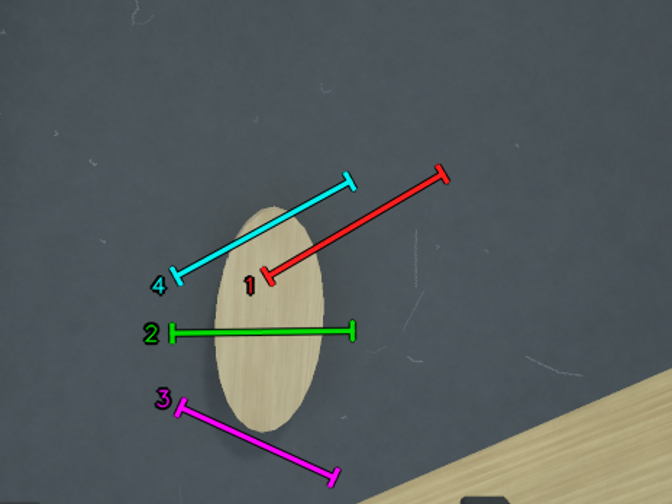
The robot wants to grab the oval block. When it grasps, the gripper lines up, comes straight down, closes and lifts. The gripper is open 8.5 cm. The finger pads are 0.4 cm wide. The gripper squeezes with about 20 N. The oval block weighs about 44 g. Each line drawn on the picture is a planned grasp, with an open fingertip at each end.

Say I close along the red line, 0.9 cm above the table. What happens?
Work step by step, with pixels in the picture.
Open fingertips: (267, 276) and (442, 174)
Way in: a finger hits the oval block at (254, 296).
Answer: A finger hits the oval block on the way in.
